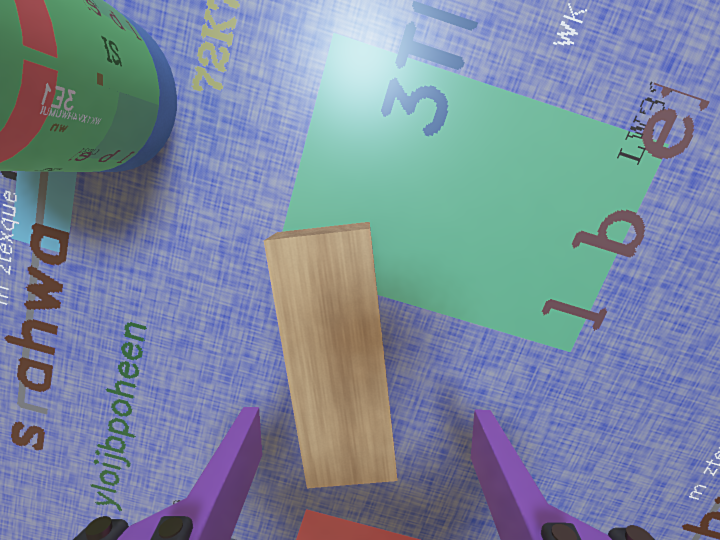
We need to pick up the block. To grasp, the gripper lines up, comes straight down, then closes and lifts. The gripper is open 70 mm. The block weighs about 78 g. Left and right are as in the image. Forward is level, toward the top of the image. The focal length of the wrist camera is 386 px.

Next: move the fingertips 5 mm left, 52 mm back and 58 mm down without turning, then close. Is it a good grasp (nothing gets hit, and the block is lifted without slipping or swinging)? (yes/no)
yes
